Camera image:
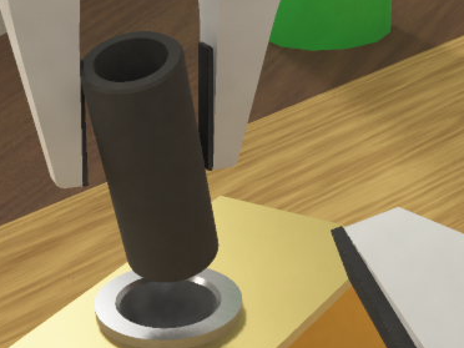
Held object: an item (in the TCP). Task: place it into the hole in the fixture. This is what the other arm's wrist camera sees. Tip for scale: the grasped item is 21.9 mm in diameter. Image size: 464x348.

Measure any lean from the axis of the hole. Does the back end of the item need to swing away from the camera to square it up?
Yes
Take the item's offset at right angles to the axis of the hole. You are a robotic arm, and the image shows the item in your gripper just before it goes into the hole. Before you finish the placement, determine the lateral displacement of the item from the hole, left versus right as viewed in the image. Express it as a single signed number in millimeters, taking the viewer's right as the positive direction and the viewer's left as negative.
+1.8 mm
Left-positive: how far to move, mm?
1.8 mm
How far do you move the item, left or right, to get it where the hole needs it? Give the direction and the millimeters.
1.8 mm left
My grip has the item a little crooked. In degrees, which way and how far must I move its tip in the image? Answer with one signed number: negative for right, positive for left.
7°
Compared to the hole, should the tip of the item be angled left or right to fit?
Left.
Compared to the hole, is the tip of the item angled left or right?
Right.
